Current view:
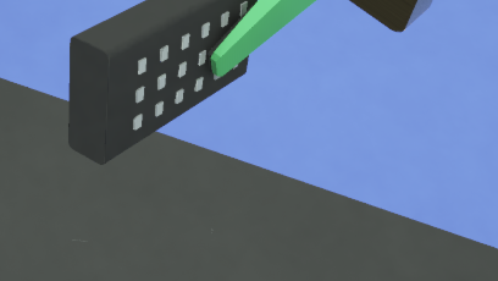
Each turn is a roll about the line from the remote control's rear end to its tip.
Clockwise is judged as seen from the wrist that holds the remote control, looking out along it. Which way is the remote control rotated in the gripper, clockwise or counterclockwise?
clockwise
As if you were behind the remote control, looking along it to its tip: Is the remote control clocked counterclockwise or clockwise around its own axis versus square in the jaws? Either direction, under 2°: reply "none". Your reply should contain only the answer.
clockwise
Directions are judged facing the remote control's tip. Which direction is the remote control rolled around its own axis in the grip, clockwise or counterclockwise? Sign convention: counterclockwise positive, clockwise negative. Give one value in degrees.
14
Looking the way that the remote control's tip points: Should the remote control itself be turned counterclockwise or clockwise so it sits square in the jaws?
counterclockwise
